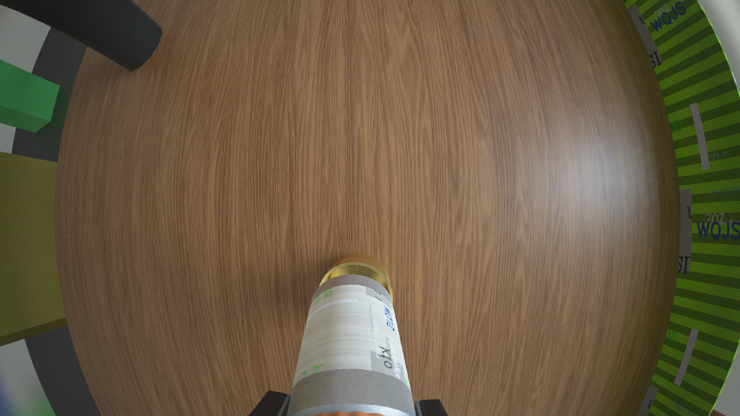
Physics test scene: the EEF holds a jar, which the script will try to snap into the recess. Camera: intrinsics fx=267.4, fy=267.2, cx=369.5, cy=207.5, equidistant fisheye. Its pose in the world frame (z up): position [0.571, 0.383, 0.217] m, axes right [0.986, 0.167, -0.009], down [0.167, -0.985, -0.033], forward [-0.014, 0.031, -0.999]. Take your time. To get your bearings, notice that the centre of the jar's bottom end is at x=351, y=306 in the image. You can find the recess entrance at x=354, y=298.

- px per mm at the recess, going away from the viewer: 1.4
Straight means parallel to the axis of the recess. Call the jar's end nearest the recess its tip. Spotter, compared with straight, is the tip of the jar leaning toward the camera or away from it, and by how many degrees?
Toward the camera, 16.8°
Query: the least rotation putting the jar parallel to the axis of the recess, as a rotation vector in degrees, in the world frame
[-17, -6, 0]
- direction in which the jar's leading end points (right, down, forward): [-0.05, -0.28, 0.96]
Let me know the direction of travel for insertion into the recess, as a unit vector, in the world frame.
[0.00, 0.00, -1.00]
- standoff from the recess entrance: 30.2 mm
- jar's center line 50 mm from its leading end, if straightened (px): x=342, y=347
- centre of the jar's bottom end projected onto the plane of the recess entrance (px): x=355, y=292
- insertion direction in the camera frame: [0.01, 0.03, 1.00]
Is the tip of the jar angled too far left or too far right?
Too far left
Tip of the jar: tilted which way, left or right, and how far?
7.1° to the left
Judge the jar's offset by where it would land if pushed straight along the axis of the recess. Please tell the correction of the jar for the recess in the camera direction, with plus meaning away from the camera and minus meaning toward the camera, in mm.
+4.6 mm
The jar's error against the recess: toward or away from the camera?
Toward
